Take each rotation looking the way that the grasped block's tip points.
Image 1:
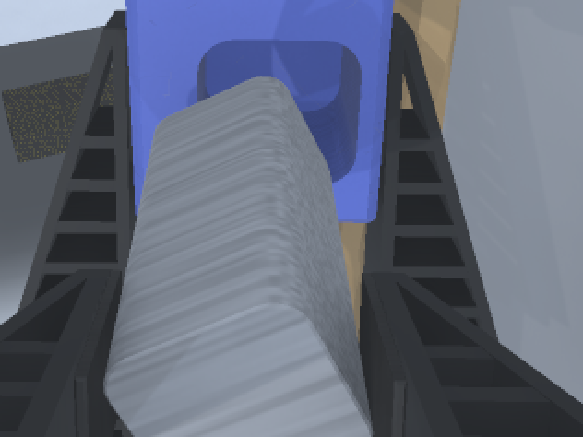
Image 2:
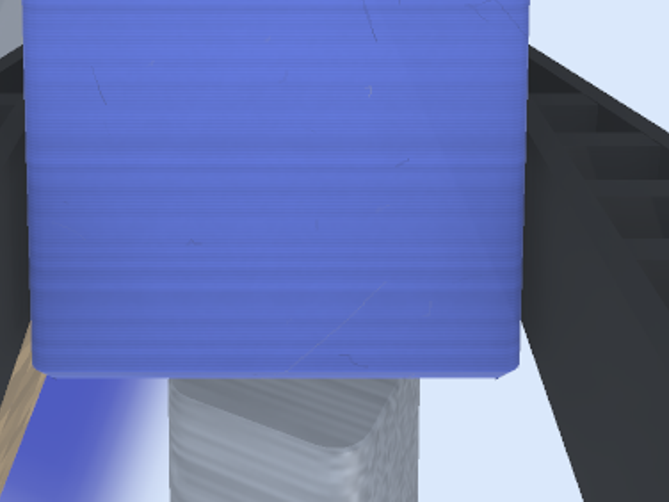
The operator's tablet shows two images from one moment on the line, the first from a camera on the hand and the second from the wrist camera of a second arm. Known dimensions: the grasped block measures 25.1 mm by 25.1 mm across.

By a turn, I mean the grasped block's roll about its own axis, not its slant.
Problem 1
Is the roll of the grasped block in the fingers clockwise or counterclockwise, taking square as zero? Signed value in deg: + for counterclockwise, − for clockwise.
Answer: 27
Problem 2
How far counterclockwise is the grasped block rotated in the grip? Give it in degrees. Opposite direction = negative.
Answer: 27
